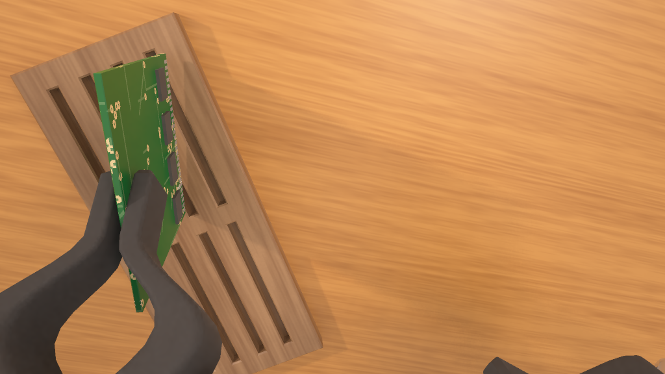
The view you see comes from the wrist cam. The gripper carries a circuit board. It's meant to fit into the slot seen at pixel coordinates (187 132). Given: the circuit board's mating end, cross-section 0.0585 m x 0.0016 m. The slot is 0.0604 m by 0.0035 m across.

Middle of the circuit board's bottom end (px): (174, 137)
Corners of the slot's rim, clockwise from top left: (144, 53), (153, 50), (226, 203), (217, 206)
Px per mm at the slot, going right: 2.8
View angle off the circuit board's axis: 17.6°
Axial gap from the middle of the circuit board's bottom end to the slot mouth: 2.7 mm
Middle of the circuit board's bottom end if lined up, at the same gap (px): (185, 134)
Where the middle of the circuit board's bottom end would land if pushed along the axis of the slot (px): (175, 136)

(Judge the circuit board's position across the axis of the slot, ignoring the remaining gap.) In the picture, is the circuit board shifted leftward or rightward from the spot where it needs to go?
It's shifted leftward.

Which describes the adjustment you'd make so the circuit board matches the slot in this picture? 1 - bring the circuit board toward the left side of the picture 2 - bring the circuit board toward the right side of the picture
2

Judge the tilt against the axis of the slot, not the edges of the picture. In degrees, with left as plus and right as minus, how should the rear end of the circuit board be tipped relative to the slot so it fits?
+2.4°

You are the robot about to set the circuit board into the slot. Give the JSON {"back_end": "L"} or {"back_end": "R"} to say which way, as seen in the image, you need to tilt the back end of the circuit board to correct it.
{"back_end": "L"}

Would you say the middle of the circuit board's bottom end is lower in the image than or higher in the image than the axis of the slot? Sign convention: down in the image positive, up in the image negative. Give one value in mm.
1.2

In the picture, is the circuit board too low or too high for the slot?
It's too low in the picture.

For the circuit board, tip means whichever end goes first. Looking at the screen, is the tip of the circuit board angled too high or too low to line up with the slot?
Too high

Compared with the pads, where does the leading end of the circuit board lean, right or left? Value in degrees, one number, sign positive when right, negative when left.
-7.2

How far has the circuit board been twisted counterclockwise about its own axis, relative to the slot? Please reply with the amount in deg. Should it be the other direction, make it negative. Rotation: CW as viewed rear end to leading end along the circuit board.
-19.5

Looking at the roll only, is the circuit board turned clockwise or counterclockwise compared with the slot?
Clockwise
